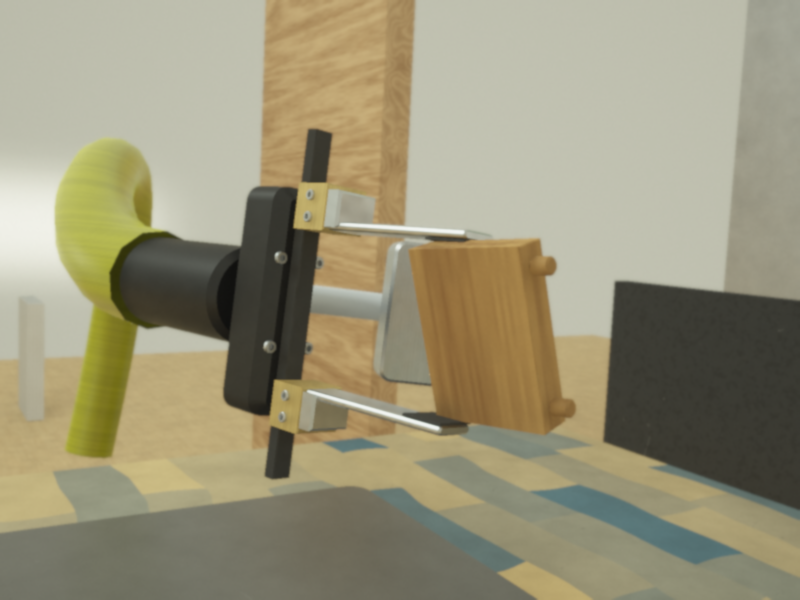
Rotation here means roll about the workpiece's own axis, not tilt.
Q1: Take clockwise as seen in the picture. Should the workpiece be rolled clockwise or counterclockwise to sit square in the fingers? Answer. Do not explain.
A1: Clockwise
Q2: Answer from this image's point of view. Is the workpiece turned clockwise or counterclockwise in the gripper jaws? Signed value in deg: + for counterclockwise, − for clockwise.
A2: 19.9
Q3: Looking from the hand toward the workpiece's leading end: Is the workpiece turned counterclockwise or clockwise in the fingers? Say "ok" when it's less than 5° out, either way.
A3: Clockwise
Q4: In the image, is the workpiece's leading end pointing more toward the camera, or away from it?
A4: Toward
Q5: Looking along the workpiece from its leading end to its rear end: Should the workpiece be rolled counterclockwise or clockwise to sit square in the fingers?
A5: Clockwise
